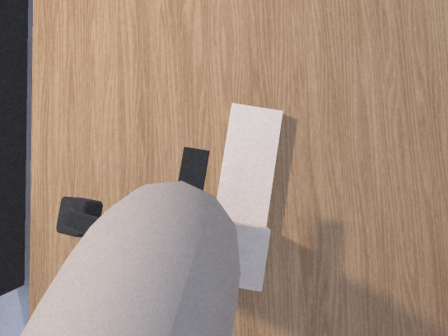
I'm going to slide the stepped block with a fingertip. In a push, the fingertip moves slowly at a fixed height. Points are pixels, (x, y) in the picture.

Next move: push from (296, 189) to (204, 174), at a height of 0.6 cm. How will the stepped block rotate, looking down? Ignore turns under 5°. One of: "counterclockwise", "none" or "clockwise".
counterclockwise

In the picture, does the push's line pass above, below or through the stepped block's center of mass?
Above it

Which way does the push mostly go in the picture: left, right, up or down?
left
